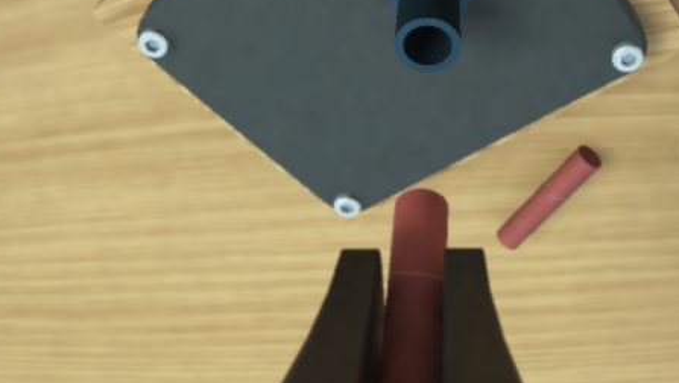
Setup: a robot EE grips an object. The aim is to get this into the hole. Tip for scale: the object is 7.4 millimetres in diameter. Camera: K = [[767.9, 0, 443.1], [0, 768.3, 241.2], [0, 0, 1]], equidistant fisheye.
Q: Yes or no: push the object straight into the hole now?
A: Yes. It's lined up and straight, so guide it straight in.
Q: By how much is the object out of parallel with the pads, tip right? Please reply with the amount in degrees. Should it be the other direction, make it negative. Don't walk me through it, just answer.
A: 1
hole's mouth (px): x=427, y=45
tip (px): x=421, y=207
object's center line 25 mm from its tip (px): x=411, y=367
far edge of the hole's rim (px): x=426, y=65
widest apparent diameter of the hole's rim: 49 px
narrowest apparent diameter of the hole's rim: 40 px
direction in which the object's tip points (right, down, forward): [0.03, -0.77, 0.63]
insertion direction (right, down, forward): [0.01, -0.76, 0.65]
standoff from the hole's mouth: 0.038 m
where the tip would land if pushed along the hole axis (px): x=427, y=45
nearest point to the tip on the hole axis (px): x=421, y=207
